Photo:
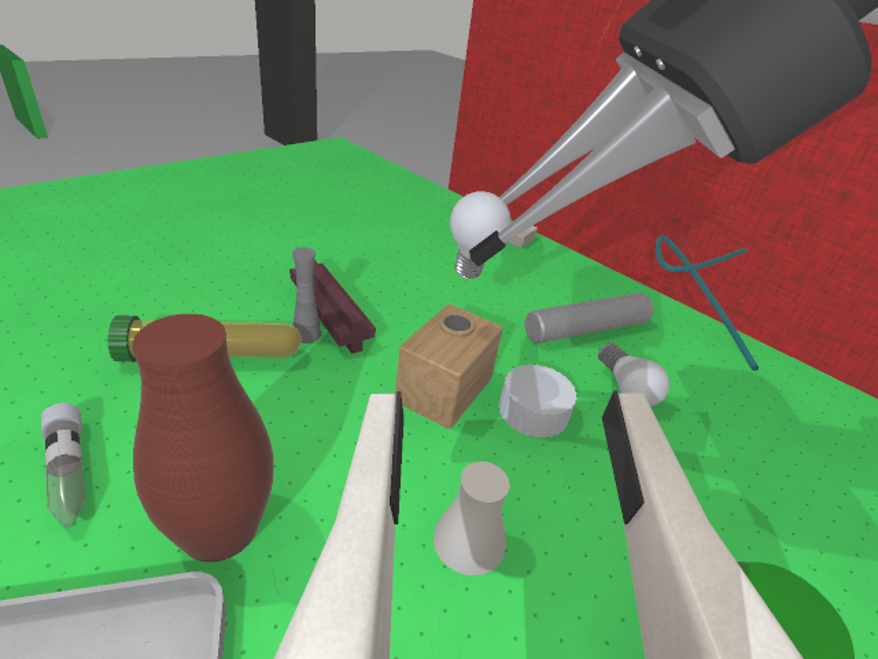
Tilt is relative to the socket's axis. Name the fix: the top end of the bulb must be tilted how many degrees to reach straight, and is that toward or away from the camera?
17 degrees away from the camera
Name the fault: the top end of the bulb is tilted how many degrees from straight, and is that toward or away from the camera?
17 degrees toward the camera
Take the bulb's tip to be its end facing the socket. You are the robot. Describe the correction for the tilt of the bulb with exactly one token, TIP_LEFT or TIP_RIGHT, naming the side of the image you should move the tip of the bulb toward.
TIP_RIGHT
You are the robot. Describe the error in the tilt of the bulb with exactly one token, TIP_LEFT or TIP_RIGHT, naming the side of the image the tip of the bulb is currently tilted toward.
TIP_LEFT
